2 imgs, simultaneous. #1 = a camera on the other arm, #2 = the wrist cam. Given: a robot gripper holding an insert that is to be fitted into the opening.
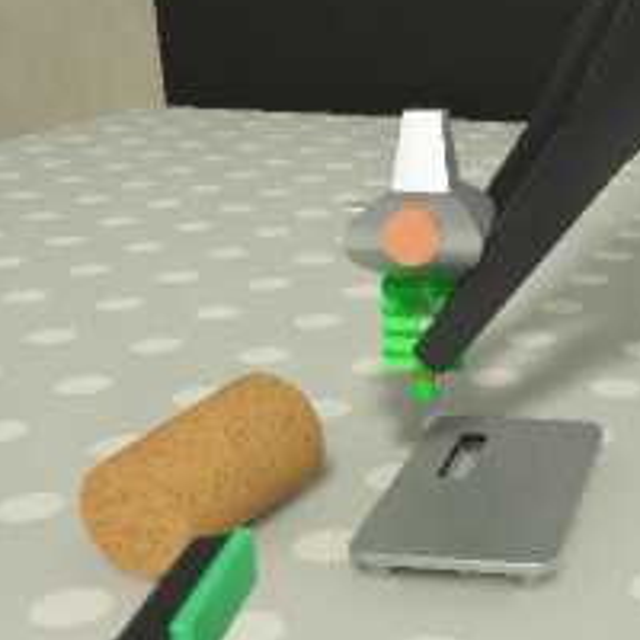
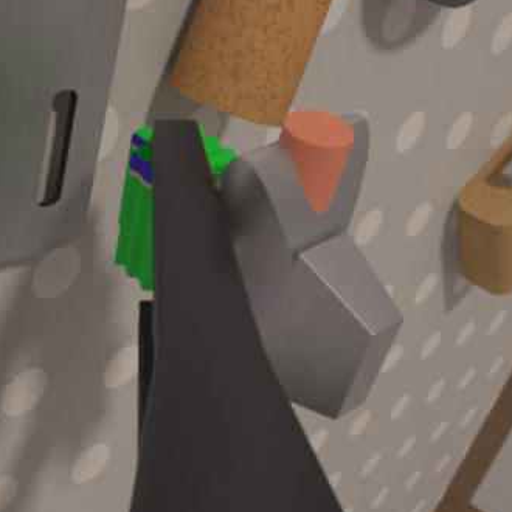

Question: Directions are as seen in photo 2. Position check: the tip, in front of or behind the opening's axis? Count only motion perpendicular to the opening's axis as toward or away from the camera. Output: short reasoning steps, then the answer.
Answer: Photo 2: tip at (133, 177), opening at (57, 150)
Photo 1: tip at (428, 387), opening at (463, 455)
Let g be the gap along the axis, d the offset away from photo 2's camera, and s the offset downward in photo 2
s ≈ -3.4 mm
In photo 2 it looks 14.5 mm out along the axis: 0.72 g + 0.7 d + 0.01 s = 14.5
In photo 1 it looks -6.6 mm across the axis (right is positive): -0.7 d + 0.72 s = -6.6
Solving: g = 14.4 mm, d = 5.9 mm
So: behind
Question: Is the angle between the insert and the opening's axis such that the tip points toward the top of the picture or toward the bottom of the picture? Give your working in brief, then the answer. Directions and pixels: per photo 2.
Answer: Tip at (133, 177)
50 mm back along its center line: (341, 348)
If it were straight, that would be at (355, 319)
The difference has a component of 32.1 px toward the bottom of the picture
At about 6.76 px/mm, that's 32.1 / 6.76 = 4.7 mm
Its back end leans asin(4.7 / 50) = 5° that way, so its tip points toward the top of the picture
So: up
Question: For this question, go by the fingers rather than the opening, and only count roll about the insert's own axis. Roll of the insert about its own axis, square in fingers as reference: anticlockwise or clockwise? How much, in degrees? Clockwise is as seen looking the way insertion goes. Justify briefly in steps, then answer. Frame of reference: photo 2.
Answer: Across its tip, its midline runs from (125, 223) to (141, 128)
Square in the fingers, that would run from (131, 221) to (136, 130)
So it's rolled about 7° clockwise
So: clockwise, 7 degrees
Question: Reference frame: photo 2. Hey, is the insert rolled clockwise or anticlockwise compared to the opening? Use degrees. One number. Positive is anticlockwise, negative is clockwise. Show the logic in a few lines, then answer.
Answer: Across its tip, its midline runs from (125, 223) to (141, 128)
Matched to the opening, that would run from (118, 225) to (149, 126)
So it's rolled about 10° anticlockwise
So: +10
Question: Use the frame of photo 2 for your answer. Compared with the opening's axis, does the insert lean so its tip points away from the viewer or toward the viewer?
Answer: toward
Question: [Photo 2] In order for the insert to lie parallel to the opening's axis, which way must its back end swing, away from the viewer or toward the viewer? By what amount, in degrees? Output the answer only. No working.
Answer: toward, 3 degrees
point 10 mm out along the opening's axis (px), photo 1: (461, 410)
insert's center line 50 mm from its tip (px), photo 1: (426, 137)
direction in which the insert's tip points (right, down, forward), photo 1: [-0.03, 0.96, 0.26]
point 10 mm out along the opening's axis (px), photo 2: (90, 171)
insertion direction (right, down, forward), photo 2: [-0.62, -0.48, 0.63]
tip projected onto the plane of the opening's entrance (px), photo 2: (84, 146)
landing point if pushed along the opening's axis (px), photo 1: (431, 452)
